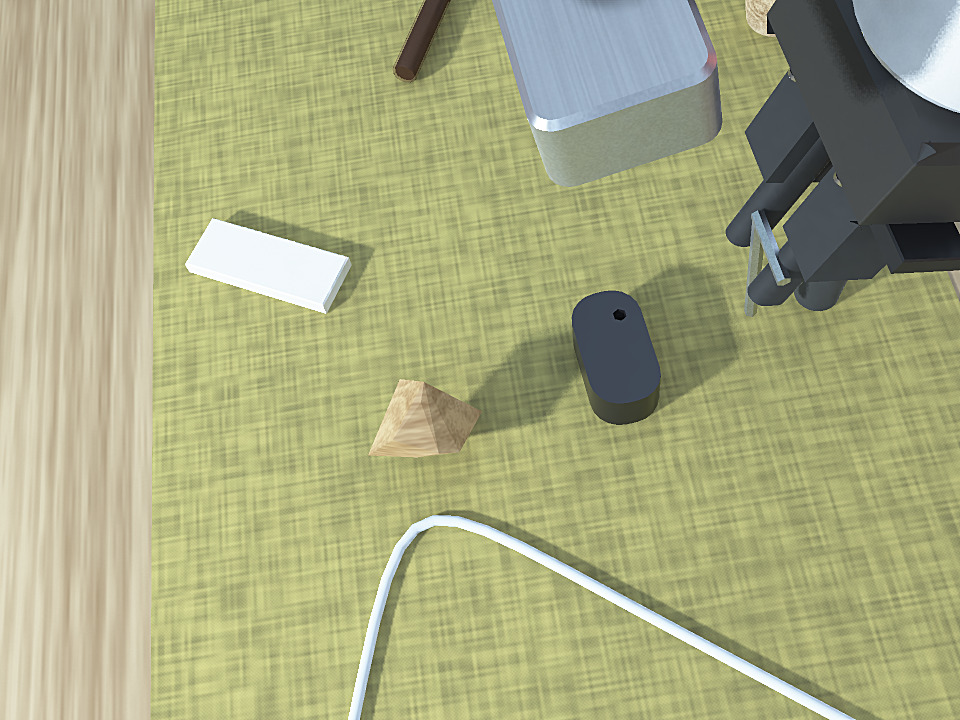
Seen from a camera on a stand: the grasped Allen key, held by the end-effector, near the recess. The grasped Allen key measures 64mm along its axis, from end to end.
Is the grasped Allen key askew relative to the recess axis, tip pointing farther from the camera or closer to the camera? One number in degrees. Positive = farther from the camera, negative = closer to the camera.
5

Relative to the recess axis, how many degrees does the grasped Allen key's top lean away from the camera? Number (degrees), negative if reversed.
-5

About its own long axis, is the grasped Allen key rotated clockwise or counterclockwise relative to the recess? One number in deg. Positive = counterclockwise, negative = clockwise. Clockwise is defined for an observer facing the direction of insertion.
0

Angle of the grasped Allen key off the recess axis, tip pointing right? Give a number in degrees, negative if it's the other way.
3

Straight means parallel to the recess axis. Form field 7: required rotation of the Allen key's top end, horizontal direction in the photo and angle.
Right, 3°

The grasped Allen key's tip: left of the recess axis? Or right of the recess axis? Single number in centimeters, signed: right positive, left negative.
4.45

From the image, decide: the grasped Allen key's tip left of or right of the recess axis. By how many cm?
Right, 4.45 cm

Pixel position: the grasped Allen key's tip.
[750, 311]

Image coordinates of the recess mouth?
[619, 314]

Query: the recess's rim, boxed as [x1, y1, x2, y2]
[613, 309, 626, 320]

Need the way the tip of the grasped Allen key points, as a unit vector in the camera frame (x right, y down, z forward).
[0.17, 0.41, 0.89]

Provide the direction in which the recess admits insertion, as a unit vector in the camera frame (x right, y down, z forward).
[0.11, 0.48, 0.87]

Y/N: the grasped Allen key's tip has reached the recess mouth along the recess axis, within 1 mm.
Yes

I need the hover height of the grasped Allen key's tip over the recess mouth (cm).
0.03 cm

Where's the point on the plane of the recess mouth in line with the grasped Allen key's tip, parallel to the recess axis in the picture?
[750, 312]

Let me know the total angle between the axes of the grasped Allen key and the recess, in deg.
5 degrees
